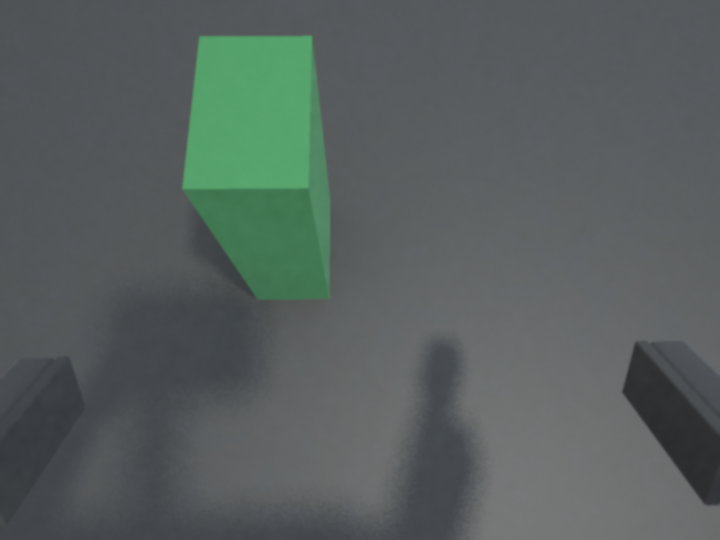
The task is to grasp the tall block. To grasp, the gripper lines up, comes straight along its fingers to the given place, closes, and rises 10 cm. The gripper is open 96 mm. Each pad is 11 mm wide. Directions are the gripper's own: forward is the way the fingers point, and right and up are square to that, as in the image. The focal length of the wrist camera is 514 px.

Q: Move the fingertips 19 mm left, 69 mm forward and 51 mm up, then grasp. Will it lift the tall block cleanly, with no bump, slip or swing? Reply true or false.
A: true

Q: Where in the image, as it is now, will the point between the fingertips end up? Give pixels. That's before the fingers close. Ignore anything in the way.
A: [270, 42]

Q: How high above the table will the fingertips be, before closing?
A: 68 mm

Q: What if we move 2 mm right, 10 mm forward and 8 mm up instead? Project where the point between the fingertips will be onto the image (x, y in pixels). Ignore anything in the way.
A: [362, 304]

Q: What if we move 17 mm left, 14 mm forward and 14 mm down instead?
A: [275, 389]

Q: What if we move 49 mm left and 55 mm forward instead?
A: [169, 252]

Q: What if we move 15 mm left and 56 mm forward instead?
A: [295, 248]

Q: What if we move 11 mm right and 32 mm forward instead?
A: [400, 285]

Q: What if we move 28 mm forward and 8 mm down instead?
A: [354, 325]

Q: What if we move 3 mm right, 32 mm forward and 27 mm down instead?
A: [367, 382]
